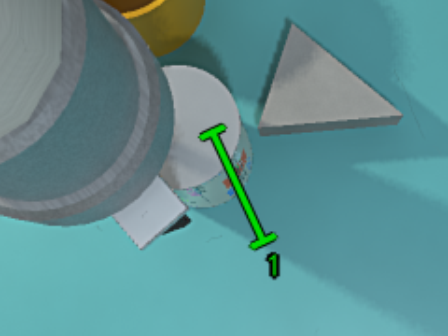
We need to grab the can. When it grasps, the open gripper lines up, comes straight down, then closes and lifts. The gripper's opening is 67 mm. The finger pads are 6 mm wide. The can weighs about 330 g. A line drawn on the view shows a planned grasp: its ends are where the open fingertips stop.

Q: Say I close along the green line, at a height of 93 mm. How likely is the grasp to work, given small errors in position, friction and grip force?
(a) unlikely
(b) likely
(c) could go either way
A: a
